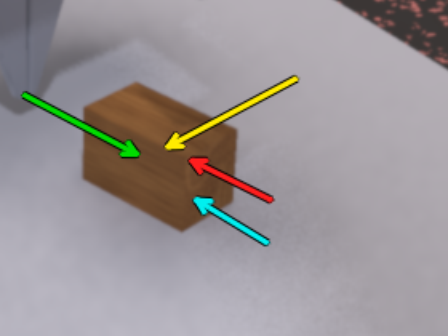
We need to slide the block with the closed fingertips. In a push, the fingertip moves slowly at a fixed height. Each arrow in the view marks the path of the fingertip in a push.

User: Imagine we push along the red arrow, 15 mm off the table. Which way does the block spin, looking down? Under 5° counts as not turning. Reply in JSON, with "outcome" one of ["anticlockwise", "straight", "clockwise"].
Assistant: {"outcome": "straight"}
